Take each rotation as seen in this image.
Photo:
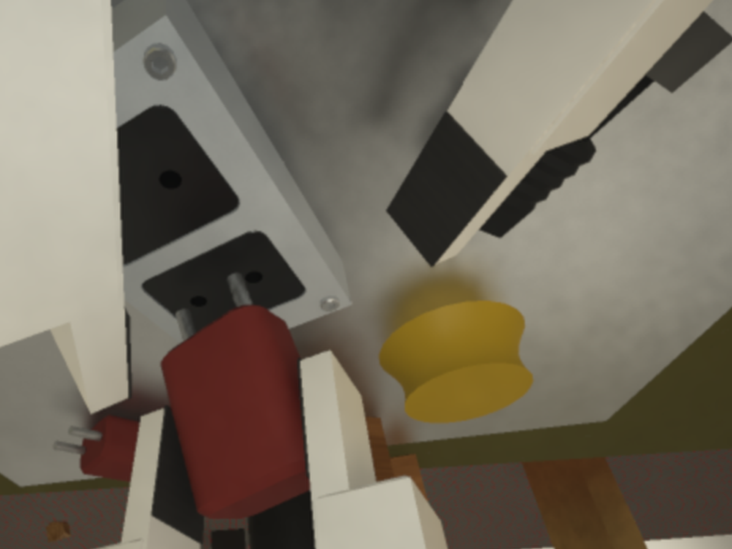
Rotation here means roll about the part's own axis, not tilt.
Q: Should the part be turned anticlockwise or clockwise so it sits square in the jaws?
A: Clockwise
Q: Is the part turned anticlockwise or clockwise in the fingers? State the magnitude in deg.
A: Anticlockwise, 5°
